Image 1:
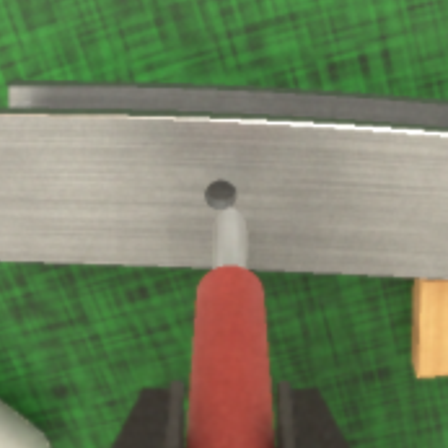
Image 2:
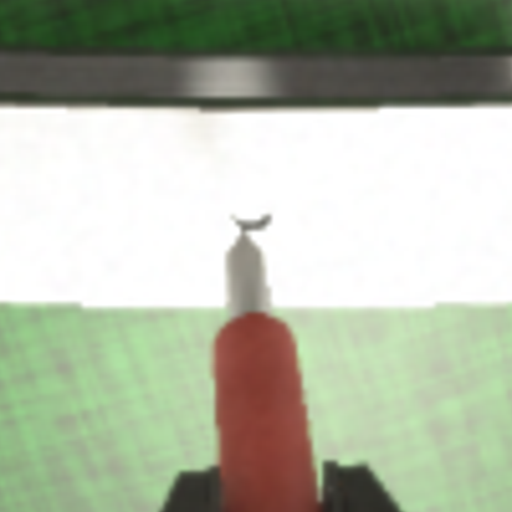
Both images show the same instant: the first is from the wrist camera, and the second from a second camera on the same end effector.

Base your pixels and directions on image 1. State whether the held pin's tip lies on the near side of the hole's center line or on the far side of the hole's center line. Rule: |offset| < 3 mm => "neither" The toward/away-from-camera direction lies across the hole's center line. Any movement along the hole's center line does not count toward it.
neither
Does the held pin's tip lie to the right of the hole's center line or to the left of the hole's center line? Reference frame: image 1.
right
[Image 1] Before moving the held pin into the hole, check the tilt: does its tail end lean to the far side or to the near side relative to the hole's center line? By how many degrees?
0°
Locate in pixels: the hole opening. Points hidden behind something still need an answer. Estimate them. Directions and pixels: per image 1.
[220, 195]
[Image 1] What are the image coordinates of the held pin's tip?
[230, 207]
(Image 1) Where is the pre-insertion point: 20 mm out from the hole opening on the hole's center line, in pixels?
[219, 236]
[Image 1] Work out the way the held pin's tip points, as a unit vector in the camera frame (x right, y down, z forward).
[0.00, -0.50, 0.86]
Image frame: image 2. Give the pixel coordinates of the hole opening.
[252, 214]
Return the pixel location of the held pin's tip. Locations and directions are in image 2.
[241, 233]
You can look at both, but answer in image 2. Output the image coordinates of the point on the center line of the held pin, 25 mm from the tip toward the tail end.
[250, 312]
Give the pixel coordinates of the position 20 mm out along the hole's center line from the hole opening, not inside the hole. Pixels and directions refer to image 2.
[260, 272]
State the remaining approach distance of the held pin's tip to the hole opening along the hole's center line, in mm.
6.6 mm
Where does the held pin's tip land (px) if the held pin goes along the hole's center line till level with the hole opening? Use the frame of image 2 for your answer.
[239, 215]
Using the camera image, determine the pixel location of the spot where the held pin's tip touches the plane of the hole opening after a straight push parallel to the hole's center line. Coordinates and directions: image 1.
[230, 194]
